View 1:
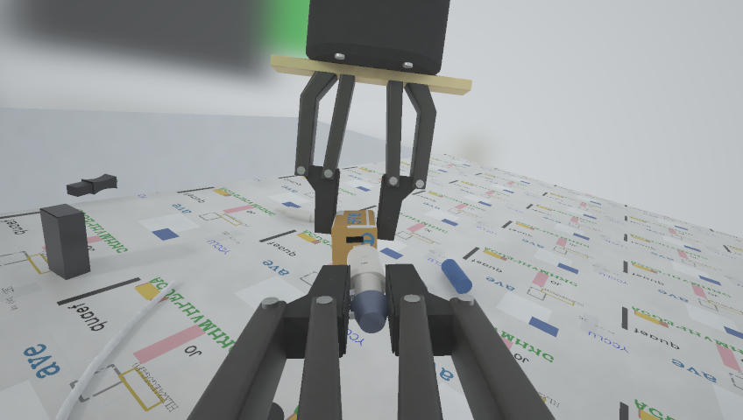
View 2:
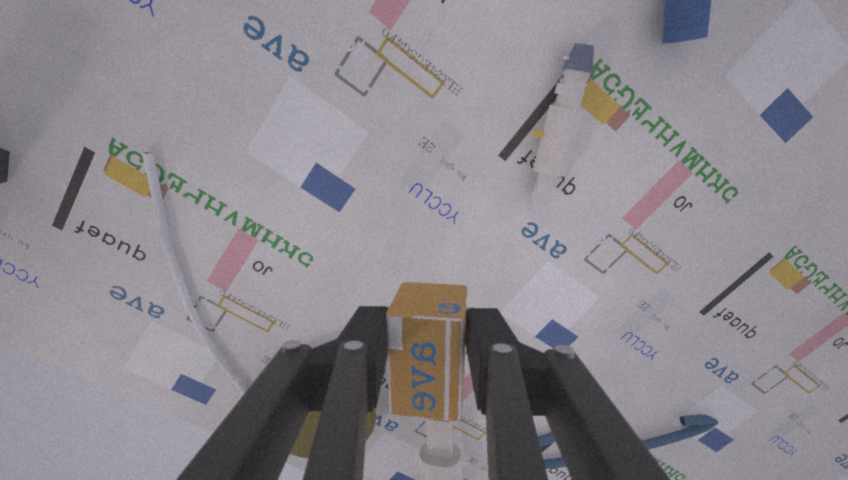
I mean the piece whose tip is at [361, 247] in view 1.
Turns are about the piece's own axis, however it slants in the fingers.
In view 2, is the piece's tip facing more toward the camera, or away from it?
Toward
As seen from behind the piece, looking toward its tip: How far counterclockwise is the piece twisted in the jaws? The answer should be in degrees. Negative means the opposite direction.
6
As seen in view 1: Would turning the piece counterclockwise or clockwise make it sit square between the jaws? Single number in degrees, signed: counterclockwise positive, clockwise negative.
-6
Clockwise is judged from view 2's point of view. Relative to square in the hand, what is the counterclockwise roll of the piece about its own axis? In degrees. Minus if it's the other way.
-6
